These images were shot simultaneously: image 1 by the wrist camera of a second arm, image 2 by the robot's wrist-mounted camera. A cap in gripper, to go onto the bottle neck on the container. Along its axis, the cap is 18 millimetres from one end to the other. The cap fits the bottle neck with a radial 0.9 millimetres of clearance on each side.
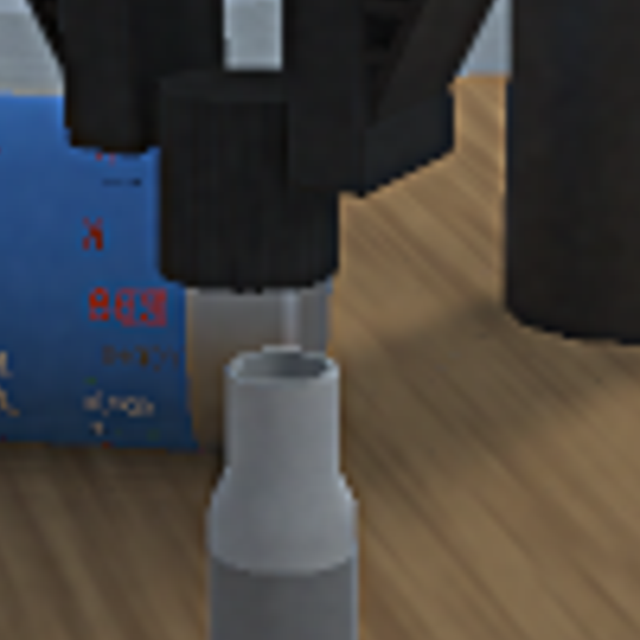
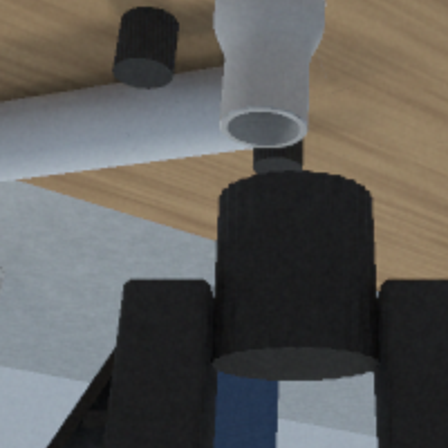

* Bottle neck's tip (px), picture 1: (282, 366)
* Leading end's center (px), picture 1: (246, 269)
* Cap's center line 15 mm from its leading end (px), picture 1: (248, 116)
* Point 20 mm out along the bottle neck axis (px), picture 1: (284, 166)
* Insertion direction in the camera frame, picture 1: [-0.06, 0.96, 0.26]
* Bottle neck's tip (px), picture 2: (263, 129)
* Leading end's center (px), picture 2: (295, 199)
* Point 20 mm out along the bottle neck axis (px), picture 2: (254, 294)
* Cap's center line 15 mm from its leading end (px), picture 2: (295, 335)
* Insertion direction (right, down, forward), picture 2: [0.03, -0.82, 0.57]
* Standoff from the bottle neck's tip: 9 mm
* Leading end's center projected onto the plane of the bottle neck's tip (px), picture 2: (297, 129)
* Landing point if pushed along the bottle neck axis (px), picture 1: (246, 359)
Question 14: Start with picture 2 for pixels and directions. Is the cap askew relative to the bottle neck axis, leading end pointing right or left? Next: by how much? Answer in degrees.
Left, 2°
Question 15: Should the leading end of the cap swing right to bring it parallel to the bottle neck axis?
Yes
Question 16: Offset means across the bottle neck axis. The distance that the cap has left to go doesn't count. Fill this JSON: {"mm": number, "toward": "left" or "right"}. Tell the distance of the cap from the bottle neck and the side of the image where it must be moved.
{"mm": 4, "toward": "left"}
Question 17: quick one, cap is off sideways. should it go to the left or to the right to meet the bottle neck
to the left
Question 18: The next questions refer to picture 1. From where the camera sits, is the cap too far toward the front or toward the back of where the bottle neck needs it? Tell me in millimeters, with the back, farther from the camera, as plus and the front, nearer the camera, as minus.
+2 mm
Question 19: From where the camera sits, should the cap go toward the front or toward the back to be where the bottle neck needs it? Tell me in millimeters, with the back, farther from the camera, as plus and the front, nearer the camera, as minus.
-2 mm
